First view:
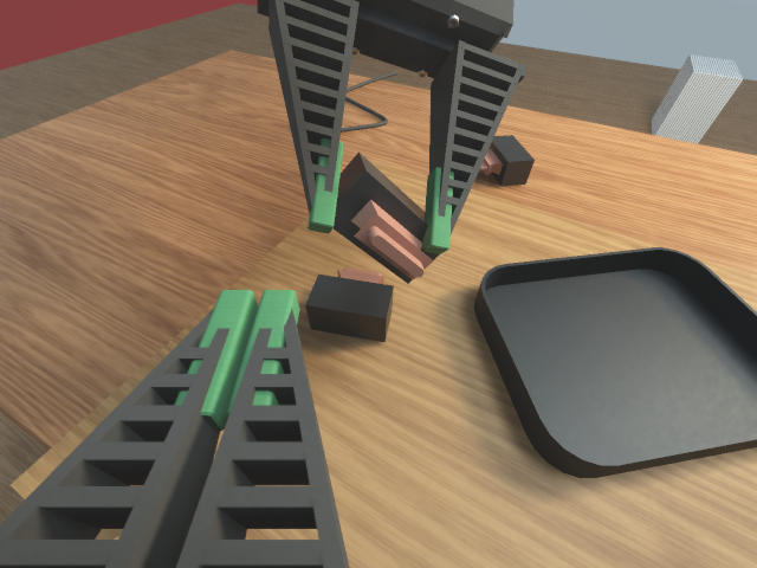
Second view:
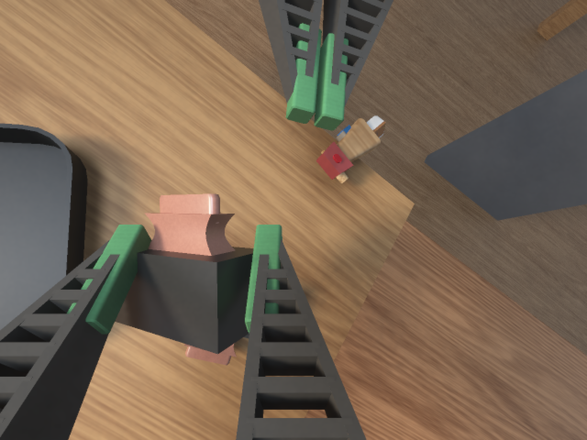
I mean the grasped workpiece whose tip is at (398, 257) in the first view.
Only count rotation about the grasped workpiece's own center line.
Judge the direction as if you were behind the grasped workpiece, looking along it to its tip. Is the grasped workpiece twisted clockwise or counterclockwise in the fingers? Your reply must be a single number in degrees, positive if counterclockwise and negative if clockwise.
27

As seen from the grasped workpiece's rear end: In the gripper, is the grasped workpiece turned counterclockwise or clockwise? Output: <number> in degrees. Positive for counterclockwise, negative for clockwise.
27

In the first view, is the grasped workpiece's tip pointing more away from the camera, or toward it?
Toward
